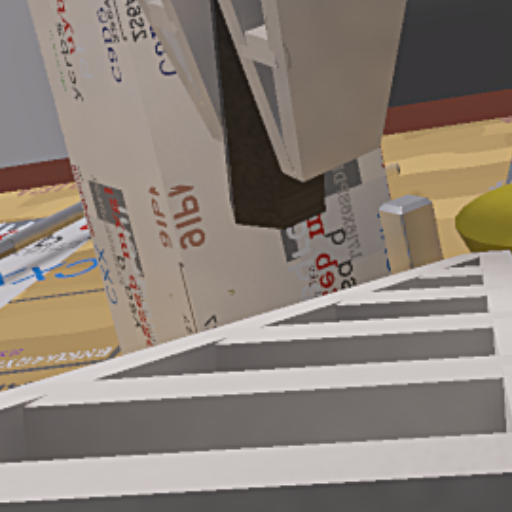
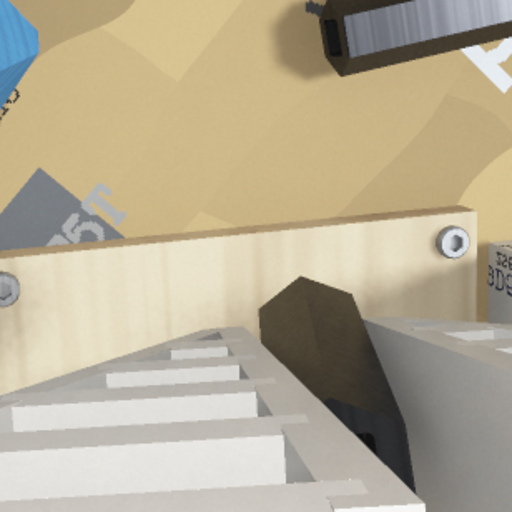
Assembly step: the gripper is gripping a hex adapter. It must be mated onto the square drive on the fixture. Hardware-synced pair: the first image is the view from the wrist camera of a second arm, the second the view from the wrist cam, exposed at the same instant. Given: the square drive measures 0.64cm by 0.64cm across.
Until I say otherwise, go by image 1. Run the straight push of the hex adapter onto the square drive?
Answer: Not yet. Tilt the hex adapter's back end 8° left and 12° to the far side, pivoting on its leading end. Roll it 8° clockwise, as seen from its back end. Shift the hex adapter 18.5 mm right and 10.0 mm to the far side. Then push it straight on.
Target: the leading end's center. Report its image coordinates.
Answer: [277, 207]
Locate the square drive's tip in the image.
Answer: [404, 200]
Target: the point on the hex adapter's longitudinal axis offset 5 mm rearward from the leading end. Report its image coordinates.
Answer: [275, 176]
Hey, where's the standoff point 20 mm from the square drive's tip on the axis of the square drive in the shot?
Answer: [379, 74]
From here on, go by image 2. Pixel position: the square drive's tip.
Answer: [298, 453]
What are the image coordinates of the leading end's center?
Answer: [309, 326]
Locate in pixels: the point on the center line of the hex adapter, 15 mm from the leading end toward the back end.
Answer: [318, 365]
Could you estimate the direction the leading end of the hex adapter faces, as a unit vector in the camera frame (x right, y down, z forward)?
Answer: [0.09, -0.23, 0.97]
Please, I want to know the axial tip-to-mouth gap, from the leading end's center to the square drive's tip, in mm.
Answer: 5.6
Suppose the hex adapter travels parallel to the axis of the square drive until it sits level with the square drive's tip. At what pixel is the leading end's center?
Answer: [296, 314]
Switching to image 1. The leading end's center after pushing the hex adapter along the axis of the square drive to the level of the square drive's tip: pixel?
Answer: [285, 244]
